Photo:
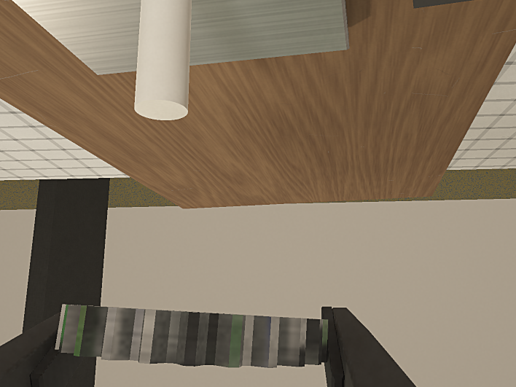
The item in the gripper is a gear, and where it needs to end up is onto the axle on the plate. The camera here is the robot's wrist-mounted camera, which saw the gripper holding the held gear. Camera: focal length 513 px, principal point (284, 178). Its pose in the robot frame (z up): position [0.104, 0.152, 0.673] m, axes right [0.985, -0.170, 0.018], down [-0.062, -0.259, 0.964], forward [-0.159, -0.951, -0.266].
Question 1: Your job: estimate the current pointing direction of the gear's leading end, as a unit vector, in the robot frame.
[0.07, -0.01, -1.00]

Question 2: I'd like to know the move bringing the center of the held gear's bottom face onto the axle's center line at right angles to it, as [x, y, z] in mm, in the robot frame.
[-9.1, 1.2, 0.0]

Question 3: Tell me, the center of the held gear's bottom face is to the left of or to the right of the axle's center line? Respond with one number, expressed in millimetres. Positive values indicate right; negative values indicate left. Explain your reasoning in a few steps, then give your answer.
Leading end at (200, 312), axle at (161, 110)
Gap along the axis ≈ 40.8 mm
Pushed straight on, it lands at (205, 109)
Its miss has a component of 43.7 px right
Scale that way ≈ 4.91 px/mm
Offset = 43.7 / 4.91 = 8.9 mm
Answer: 8.9

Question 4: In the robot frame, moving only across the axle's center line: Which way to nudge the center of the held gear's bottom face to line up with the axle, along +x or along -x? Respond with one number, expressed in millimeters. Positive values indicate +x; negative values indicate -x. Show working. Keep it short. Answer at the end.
Move right ≈ -8.9 mm, along [0.93, -0.36, 0.00]
Move to the far side ≈ 2.1 mm, along [-0.36, -0.93, 0.00]
x: -8.9 × 0.93 + 2.1 × -0.36 = -9.0 mm
Answer: -9.0

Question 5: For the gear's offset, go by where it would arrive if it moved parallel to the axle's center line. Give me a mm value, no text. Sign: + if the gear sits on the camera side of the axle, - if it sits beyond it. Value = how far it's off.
2.1

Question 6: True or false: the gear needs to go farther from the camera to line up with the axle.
True

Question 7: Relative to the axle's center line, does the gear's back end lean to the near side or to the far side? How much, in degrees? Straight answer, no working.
Far side, 1 deg

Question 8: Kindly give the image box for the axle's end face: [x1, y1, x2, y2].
[134, 99, 187, 120]

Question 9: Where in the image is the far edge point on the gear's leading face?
(196, 311)

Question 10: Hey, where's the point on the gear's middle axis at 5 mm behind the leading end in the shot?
(197, 340)

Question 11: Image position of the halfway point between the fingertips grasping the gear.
(208, 322)

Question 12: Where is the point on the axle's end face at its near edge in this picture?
(160, 99)

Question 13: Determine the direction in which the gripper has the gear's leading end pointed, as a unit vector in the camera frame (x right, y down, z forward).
[0.06, -0.96, 0.26]

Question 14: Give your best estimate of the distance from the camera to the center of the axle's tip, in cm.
11.1 cm

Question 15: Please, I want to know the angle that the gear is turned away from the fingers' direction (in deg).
61 deg

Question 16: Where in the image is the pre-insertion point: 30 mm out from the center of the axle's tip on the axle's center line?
(154, 255)

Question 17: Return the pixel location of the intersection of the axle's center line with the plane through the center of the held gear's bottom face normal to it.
(151, 313)

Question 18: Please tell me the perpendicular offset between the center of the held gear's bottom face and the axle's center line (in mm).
9.2 mm
